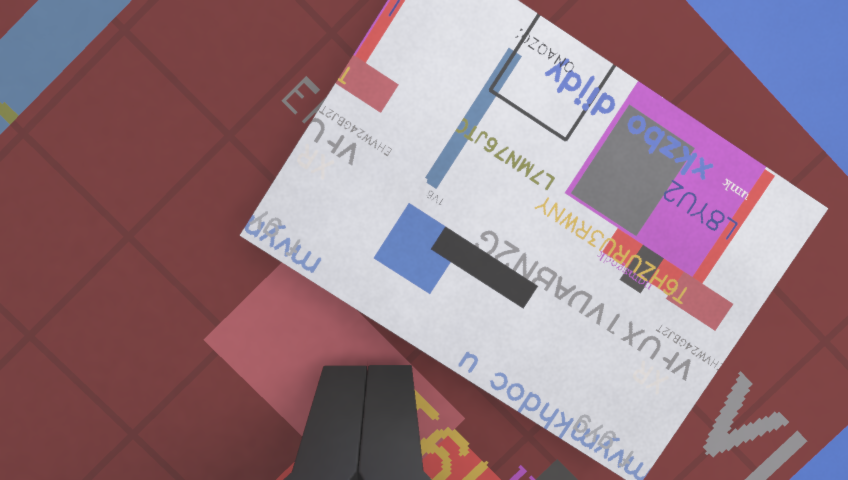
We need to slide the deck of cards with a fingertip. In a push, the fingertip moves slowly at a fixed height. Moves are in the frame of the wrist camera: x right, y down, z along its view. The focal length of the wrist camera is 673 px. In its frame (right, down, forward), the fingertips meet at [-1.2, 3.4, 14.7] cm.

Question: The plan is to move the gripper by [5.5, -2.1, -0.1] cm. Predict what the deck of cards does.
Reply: It slides, and turns counterclockwise by about 35° (seen from above).

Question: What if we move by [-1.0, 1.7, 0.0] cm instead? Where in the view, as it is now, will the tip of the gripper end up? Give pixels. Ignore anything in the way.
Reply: [324, 472]

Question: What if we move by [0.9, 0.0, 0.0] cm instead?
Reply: [410, 396]
